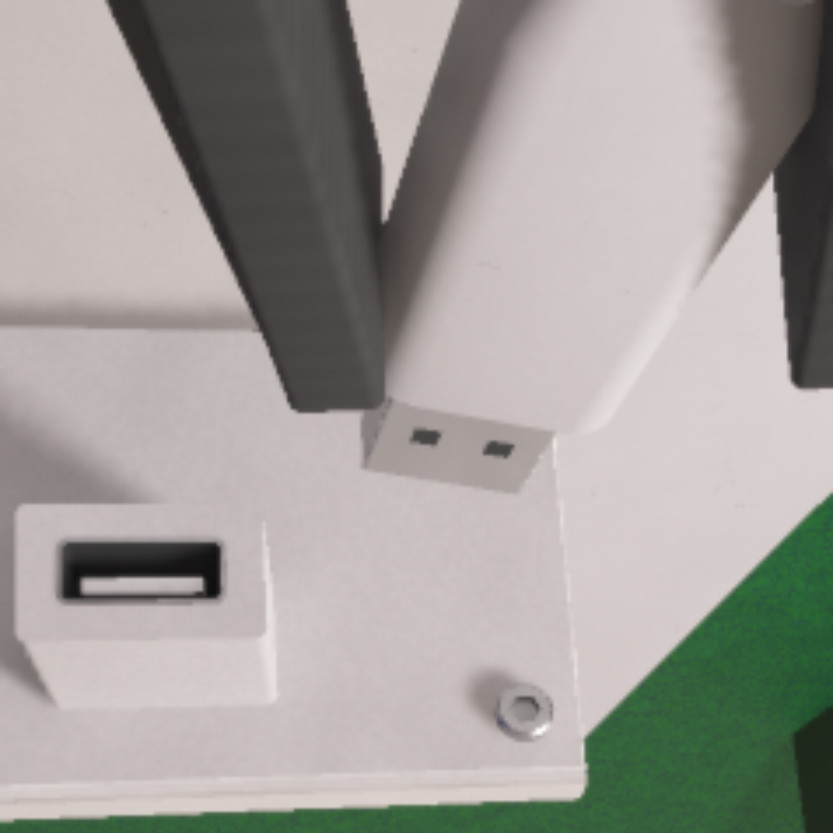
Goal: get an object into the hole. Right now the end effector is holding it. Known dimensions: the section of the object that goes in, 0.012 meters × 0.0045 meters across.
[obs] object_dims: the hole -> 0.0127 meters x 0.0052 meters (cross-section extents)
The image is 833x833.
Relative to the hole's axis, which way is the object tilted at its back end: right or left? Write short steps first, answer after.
Tip at x=441, y=457
30 mm back along its center line: x=580, y=174
If it were straight, that would be at x=465, y=156
The difference has a component of 114.2 px right
At about 17.89 px/mm, that's 114.2 / 17.89 = 6.4 mm
Its back end leans asin(6.4 / 30) = 12° that way, so its tip points left
Final answer: Right
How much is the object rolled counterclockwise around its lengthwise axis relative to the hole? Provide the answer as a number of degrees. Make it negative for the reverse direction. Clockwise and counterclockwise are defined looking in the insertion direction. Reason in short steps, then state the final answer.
Across its tip, its midline runs from x=360, y=443 to x=518, y=469
Matched to the hole, that would run from x=360, y=447 to x=518, y=466
So it's rolled about 3° clockwise
Final answer: -3
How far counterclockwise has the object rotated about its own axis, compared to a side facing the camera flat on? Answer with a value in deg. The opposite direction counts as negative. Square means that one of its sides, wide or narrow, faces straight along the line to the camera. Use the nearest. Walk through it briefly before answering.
Across its tip, its midline runs from x=360, y=443 to x=518, y=469
Square to the camera, that would run from x=367, y=415 to x=512, y=497
So it's rolled about 24° counterclockwise
Final answer: 24
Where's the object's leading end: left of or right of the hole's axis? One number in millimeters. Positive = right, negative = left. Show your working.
Tip at x=441, y=457, hole at x=141, y=571
Gap along the axis ≈ 17.3 mm
Pushed straight in, it lands at x=431, y=567
Its miss has a component of 288.9 px right
Scale that way ≈ 12.15 px/mm
Offset = 288.9 / 12.15 = 23.8 mm
Final answer: 23.8
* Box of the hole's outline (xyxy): [61, 541, 221, 600]
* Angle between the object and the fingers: 22 degrees
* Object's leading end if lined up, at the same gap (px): x=105, y=456
